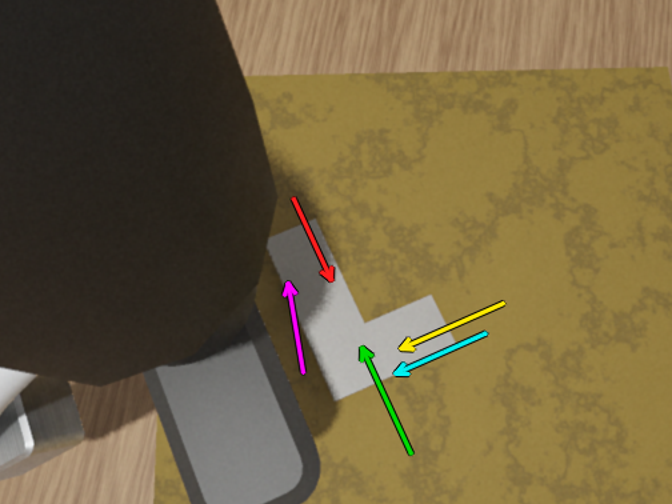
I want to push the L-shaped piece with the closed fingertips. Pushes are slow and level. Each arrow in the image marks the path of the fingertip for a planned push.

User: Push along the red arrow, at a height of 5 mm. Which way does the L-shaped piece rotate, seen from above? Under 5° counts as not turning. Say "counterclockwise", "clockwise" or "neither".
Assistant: neither
